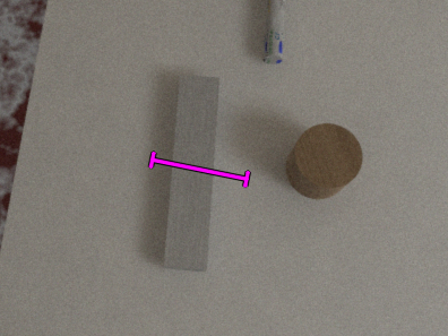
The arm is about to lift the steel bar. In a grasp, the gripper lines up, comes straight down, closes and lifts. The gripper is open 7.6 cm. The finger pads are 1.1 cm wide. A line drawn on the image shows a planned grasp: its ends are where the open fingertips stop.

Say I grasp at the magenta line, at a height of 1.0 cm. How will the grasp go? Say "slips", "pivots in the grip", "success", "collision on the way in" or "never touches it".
success
